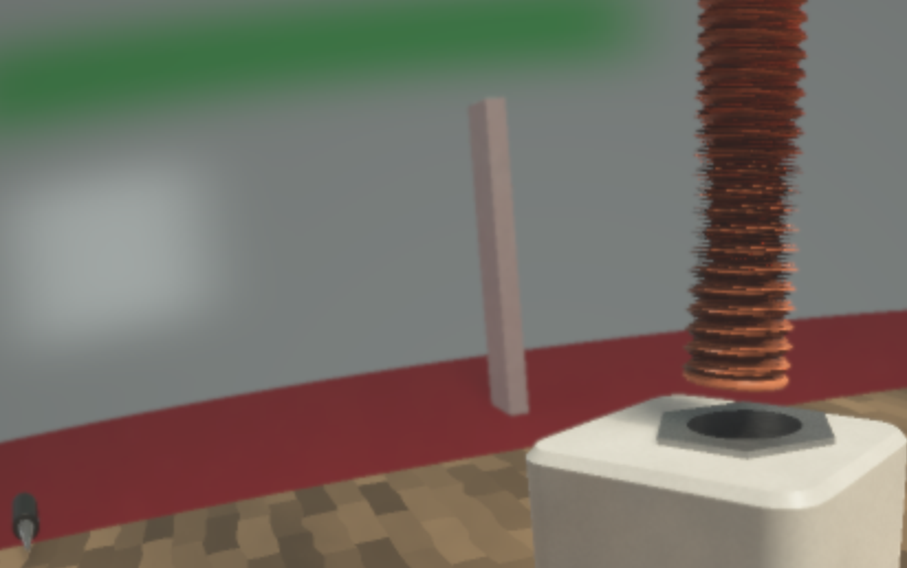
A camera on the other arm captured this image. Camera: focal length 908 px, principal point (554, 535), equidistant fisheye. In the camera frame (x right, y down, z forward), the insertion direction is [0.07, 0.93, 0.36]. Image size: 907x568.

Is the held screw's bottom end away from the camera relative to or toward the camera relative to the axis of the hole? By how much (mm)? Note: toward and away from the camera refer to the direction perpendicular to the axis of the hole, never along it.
Away, 4.5 mm
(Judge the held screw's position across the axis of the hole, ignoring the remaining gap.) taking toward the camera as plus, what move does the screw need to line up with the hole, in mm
+4.5 mm
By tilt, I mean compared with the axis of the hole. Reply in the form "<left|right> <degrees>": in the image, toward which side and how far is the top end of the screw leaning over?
right 4.9
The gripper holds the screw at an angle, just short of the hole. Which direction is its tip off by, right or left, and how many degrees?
Left, 4.9 degrees
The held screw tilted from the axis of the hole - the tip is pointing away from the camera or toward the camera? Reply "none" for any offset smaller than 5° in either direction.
none
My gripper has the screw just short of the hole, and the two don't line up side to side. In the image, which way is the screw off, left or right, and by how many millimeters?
Left, 1.7 mm
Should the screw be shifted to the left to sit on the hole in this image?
No
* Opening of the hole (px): (744, 423)
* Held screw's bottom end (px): (735, 381)
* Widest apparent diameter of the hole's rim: 116 px
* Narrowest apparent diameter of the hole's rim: 30 px
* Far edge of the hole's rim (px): (744, 409)
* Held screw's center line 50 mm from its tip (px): (750, 106)
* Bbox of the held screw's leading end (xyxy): [686, 371, 784, 391]
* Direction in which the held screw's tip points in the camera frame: [-0.02, 0.93, 0.36]
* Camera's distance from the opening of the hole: 16.5 cm
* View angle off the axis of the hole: 75.3°
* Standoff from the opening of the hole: 6.9 mm
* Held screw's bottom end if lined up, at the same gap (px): (744, 386)
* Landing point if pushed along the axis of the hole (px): (735, 417)
